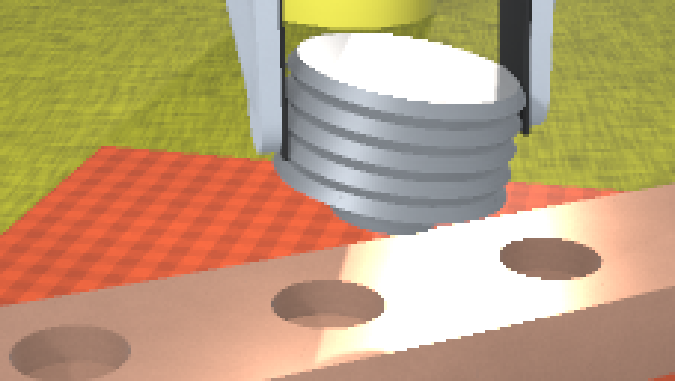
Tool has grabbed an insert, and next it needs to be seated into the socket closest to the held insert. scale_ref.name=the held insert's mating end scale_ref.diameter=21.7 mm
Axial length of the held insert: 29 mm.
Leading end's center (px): (383, 212)
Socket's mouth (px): (328, 303)
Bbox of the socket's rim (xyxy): [270, 279, 384, 329]
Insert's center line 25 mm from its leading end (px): (405, 88)
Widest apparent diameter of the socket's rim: 114 px
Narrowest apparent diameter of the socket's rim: 50 px
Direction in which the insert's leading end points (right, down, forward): [-0.14, 0.93, 0.33]
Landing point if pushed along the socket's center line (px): (381, 296)
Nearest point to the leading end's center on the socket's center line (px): (328, 219)
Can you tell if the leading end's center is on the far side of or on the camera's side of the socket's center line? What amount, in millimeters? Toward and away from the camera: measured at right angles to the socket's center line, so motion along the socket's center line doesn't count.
Far side, 4 mm
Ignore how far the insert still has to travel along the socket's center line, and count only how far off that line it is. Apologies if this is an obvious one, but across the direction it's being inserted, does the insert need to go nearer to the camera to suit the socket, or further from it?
nearer
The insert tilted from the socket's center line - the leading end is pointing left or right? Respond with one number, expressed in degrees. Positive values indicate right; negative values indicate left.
-8
